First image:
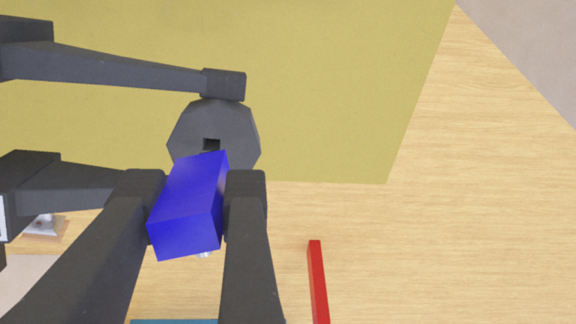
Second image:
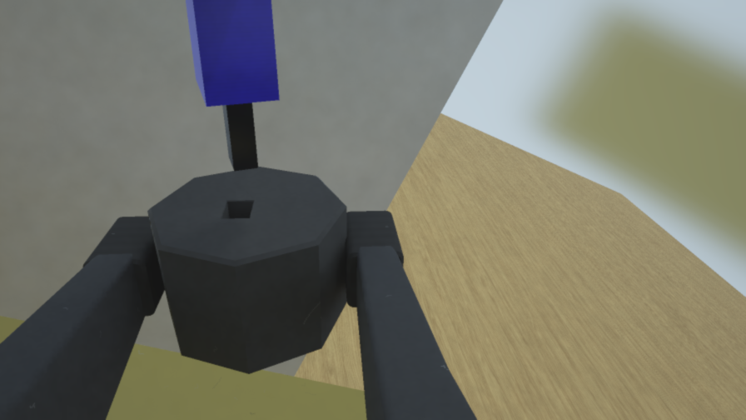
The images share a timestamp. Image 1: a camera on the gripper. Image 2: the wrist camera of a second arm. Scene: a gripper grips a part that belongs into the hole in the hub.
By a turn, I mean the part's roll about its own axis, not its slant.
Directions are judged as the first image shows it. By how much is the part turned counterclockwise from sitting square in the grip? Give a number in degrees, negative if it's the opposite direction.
12
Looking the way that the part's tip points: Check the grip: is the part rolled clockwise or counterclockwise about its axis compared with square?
counterclockwise
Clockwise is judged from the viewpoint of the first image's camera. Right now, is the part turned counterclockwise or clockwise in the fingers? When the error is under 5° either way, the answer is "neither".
counterclockwise
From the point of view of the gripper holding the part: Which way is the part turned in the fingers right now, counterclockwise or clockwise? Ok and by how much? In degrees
counterclockwise, 12°
